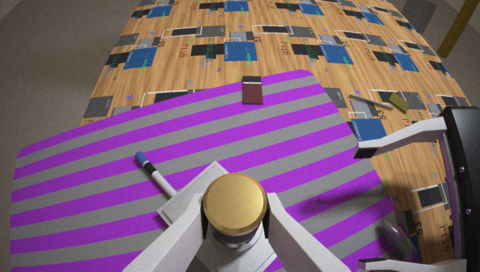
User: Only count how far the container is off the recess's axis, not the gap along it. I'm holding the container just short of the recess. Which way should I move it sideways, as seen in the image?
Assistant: Left.
